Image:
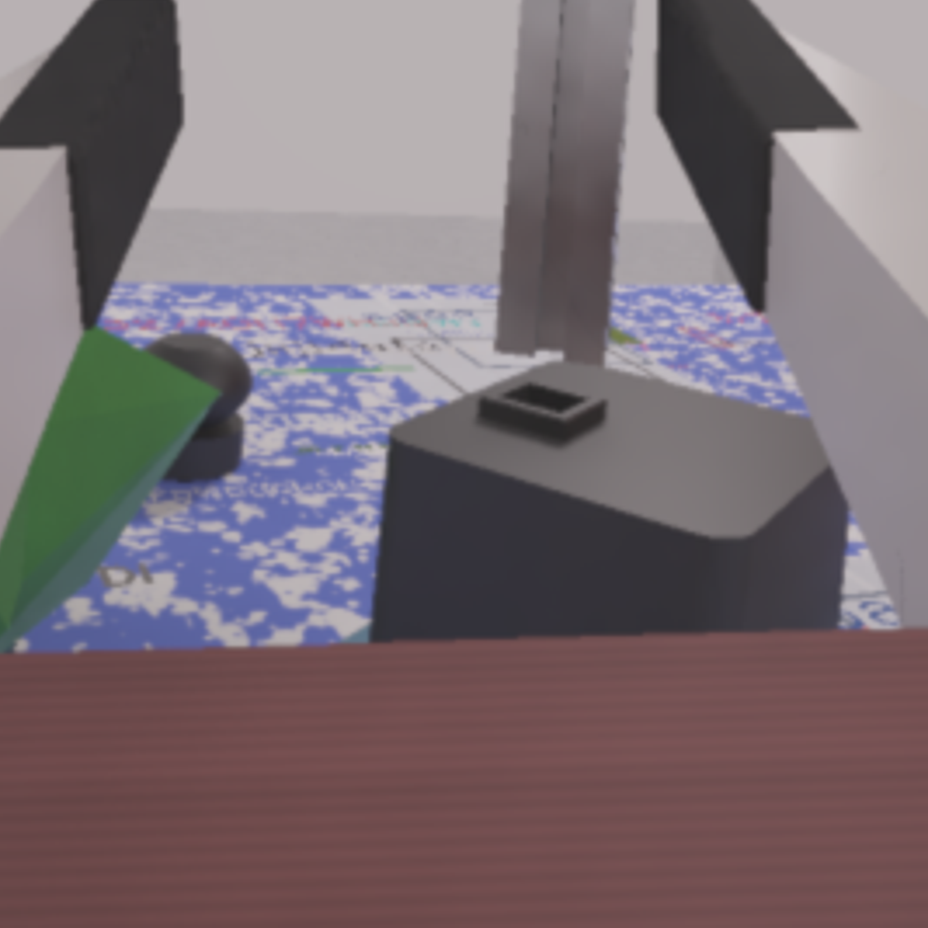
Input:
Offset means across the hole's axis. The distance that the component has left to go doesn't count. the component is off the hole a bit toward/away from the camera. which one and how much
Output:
toward, 77.4 mm
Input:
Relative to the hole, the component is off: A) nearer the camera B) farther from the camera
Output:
A
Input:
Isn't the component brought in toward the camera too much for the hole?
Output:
Yes
